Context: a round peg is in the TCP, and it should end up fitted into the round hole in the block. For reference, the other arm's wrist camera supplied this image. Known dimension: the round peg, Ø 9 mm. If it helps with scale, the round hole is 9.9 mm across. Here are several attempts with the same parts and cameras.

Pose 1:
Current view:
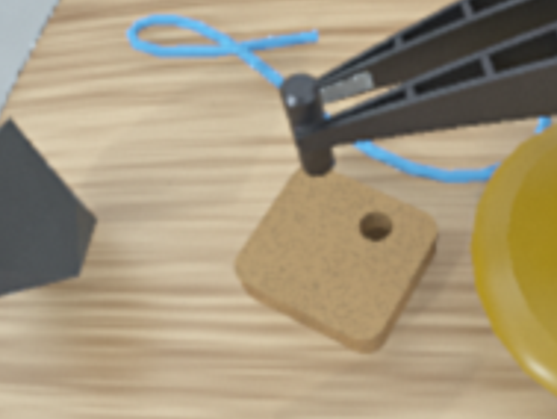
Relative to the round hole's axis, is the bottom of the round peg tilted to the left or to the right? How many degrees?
Right, 1°
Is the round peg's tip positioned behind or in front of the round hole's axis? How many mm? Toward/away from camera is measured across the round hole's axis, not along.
Behind, 6.8 mm
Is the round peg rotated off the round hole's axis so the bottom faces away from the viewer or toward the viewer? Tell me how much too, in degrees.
Away, 2°
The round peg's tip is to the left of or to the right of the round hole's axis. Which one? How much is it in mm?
Left, 12.4 mm
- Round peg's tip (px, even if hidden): (318, 164)
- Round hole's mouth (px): (375, 226)

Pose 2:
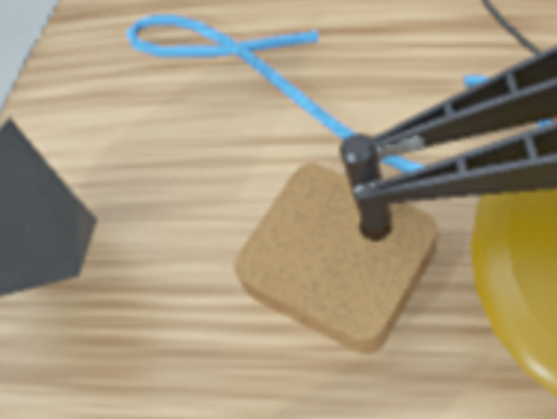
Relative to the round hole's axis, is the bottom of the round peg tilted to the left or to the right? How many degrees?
Right, 5°
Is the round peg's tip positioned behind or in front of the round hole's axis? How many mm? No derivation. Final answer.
Behind, 1.4 mm
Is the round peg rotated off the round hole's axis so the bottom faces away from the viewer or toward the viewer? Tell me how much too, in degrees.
Toward, 5°
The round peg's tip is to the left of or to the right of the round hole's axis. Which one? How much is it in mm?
Right, 0.5 mm
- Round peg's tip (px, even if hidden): (376, 218)
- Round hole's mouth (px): (375, 226)

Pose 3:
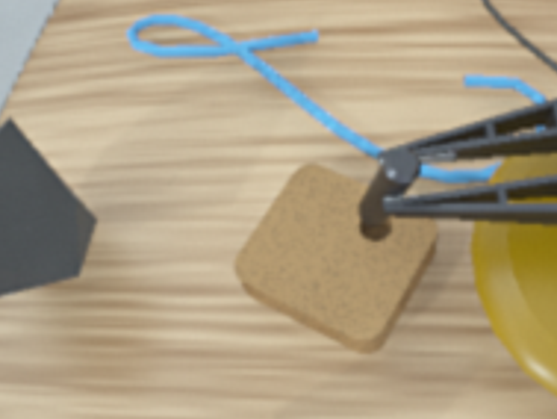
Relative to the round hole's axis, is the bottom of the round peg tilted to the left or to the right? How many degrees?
Left, 14°
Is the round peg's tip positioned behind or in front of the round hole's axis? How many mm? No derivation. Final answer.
In front, 1.3 mm
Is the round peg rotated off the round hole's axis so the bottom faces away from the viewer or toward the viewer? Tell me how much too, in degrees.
Away, 11°
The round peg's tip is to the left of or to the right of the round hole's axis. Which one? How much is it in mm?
Left, 0.4 mm
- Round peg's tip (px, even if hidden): (372, 211)
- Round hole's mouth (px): (375, 226)

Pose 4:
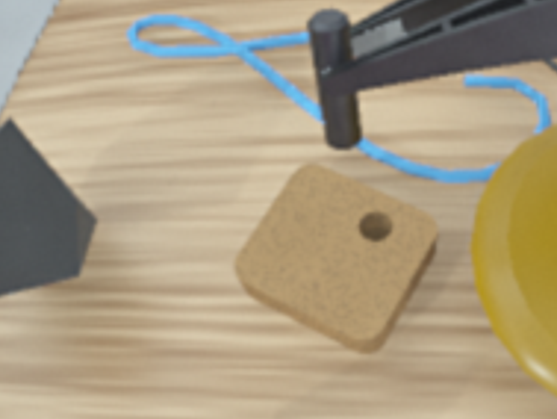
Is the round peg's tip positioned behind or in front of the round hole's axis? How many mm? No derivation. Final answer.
Behind, 1.4 mm
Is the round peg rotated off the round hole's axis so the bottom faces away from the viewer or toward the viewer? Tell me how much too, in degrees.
Toward, 16°
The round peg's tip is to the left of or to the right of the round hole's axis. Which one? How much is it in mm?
Left, 5.1 mm
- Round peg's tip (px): (344, 142)
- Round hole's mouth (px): (375, 226)

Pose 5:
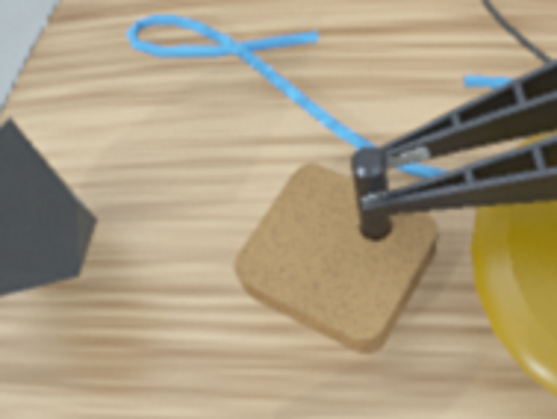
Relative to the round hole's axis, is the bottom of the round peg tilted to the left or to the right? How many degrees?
0°
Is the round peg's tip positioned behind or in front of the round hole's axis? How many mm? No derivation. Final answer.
0.0 mm
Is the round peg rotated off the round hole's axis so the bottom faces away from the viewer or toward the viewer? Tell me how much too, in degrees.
0°
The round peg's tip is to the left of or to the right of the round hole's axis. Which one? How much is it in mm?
0.0 mm
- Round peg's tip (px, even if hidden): (375, 224)
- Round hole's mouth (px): (375, 226)

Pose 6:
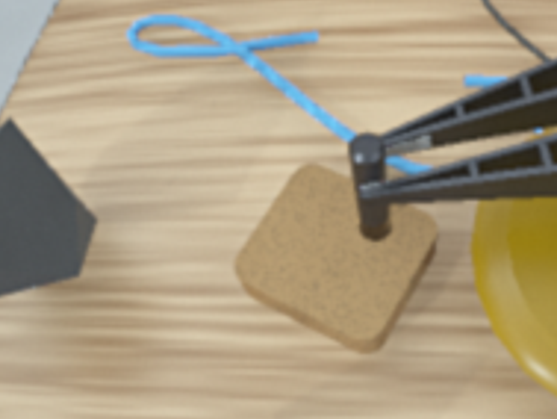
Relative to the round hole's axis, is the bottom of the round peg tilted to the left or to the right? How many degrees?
0°
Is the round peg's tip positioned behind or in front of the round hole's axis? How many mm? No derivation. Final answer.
0.0 mm
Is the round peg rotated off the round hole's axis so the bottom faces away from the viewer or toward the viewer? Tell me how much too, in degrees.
0°
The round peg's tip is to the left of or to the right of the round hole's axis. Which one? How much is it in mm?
0.0 mm
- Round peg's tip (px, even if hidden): (374, 214)
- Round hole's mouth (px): (375, 226)

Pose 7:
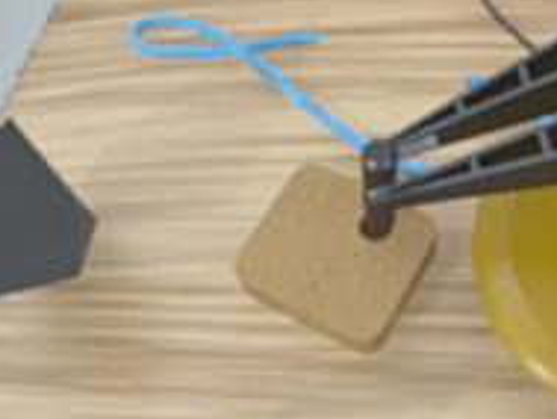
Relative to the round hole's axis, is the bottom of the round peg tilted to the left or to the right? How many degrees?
Left, 3°
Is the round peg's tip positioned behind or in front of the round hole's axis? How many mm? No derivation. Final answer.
In front, 1.0 mm
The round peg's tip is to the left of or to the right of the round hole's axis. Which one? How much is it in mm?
Right, 1.4 mm
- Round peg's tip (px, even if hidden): (380, 220)
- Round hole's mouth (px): (375, 226)

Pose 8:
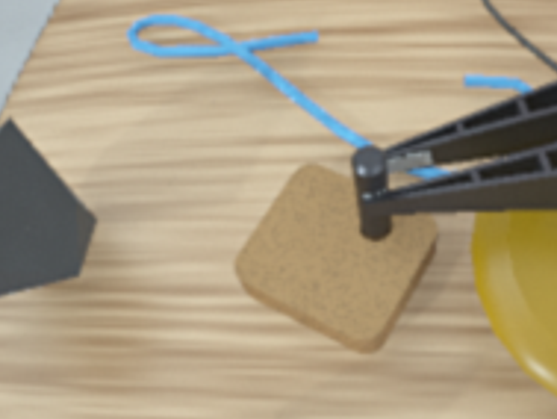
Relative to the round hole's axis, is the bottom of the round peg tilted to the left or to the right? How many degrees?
0°
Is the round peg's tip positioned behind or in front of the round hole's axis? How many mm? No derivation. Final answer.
In front, 0.2 mm
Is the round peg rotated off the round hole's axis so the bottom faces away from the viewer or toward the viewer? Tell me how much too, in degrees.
0°
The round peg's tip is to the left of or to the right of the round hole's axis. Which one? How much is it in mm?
Right, 0.1 mm
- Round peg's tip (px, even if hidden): (375, 224)
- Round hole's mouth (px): (375, 226)
